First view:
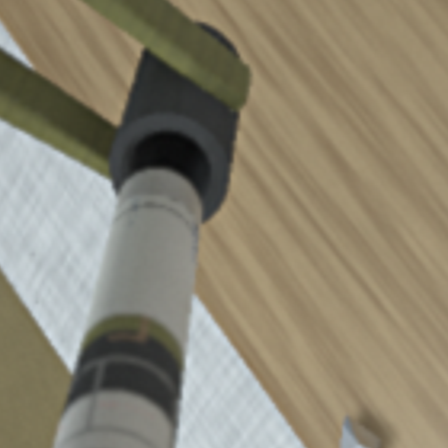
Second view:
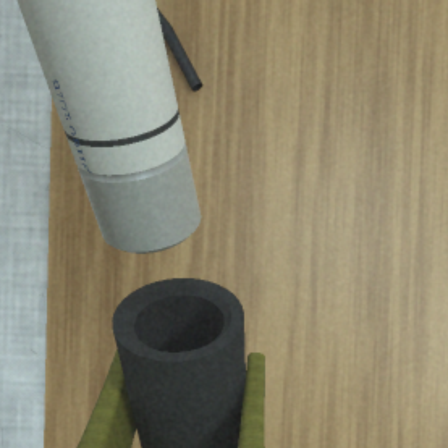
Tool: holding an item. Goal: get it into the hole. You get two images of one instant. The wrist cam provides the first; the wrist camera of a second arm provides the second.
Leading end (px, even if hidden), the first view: x=159, y=210
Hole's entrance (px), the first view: x=169, y=174
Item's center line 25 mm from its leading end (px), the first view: x=148, y=273
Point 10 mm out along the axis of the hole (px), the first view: x=163, y=201
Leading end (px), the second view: x=153, y=228
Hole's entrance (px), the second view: x=178, y=316
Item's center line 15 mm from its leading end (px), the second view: x=124, y=126
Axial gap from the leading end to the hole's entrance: 17 mm
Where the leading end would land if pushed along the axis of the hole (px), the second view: x=167, y=319
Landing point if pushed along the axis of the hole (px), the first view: x=170, y=163

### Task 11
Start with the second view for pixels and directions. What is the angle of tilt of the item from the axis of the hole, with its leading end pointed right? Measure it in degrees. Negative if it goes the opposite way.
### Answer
6.6

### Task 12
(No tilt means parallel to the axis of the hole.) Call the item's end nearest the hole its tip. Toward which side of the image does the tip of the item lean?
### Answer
Right

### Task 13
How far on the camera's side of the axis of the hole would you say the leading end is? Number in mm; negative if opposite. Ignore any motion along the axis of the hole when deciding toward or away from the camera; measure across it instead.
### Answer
0

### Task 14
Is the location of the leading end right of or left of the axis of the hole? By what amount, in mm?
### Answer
2 mm left

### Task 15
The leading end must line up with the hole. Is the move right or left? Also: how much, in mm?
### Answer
2 mm right

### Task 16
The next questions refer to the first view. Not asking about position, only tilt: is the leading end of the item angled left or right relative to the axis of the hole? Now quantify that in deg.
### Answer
1.0° left
